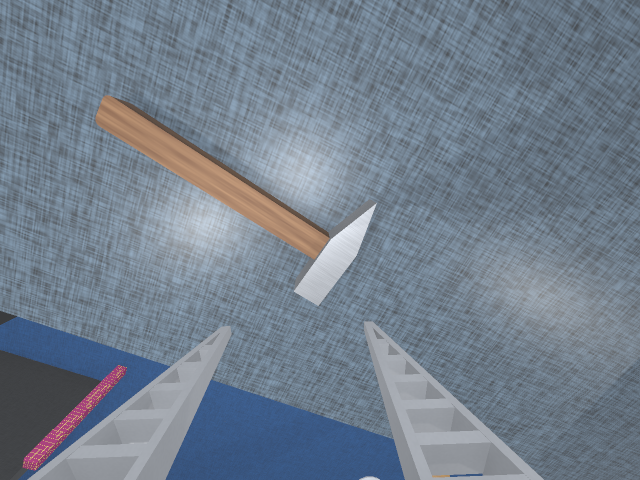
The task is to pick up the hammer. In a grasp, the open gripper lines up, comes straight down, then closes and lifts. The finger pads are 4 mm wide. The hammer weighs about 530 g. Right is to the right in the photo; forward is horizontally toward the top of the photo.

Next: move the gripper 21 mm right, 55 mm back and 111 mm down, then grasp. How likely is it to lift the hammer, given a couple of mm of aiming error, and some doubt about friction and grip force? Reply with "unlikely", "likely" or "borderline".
unlikely

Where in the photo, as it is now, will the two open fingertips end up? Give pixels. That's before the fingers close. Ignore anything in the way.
(298, 303) and (359, 301)

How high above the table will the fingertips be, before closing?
19 mm
